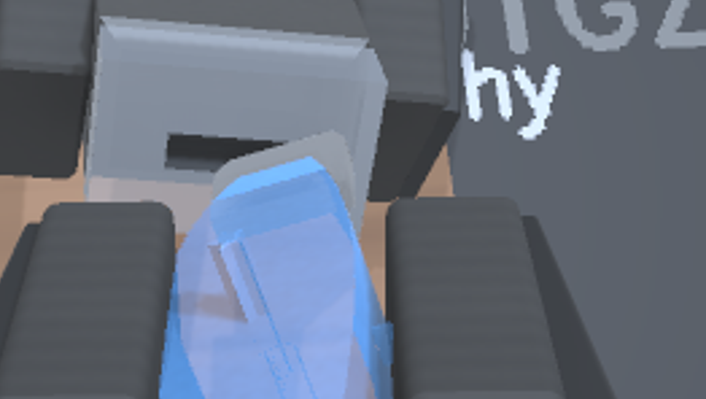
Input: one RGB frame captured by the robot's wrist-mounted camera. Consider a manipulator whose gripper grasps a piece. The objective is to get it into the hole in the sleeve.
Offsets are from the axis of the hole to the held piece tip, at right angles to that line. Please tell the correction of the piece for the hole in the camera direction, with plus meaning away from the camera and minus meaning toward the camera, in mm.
+2.9 mm

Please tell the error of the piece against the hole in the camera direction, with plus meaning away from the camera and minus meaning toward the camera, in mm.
-2.9 mm

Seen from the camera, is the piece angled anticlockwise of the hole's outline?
Yes

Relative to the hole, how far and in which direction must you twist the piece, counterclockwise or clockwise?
Twist it 26° clockwise.

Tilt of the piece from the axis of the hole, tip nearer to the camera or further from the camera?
further

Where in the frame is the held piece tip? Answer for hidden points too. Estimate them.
(283, 155)

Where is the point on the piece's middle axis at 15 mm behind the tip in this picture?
(281, 264)

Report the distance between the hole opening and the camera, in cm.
12.3 cm

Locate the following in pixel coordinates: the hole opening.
(234, 155)

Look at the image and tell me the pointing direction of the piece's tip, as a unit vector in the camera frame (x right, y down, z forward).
[0.03, -0.46, 0.89]

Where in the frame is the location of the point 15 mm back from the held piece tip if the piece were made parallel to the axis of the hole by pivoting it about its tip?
(312, 268)

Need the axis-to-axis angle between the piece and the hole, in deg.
7
